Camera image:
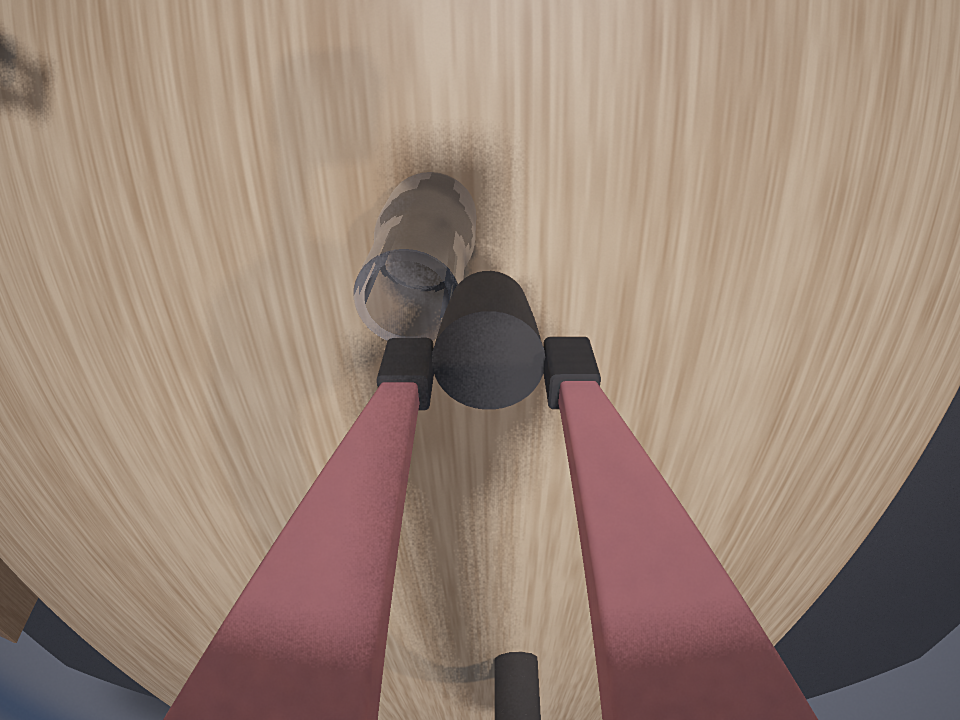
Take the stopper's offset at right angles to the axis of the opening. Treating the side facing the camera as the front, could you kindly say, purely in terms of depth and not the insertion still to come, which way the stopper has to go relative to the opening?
Toward the back
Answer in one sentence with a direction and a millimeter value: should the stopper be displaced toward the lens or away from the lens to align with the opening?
It should be displaced 4 mm away from the lens.
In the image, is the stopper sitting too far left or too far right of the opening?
Right
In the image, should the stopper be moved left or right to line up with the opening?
Left
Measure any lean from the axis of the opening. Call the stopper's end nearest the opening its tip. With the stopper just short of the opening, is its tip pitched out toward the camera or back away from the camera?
Back away from the camera
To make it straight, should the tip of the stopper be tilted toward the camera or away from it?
The tip should be tilted 5° toward the camera.
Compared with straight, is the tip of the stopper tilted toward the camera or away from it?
The tip is tilted 5° away from the camera.
